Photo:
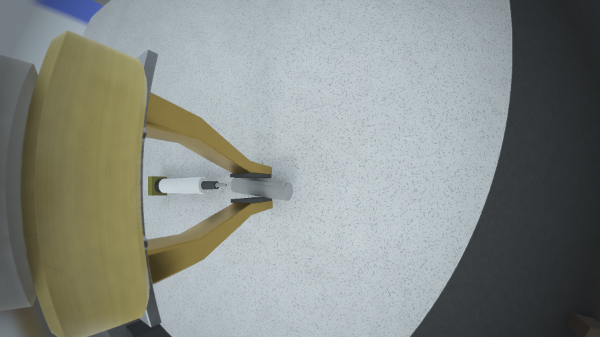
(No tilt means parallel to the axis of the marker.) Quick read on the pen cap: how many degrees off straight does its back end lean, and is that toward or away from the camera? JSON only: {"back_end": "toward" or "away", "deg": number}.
{"back_end": "toward", "deg": 3}
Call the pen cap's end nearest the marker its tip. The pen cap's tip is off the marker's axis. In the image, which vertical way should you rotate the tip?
Down
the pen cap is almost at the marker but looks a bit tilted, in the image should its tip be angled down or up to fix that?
its tip should be angled down.
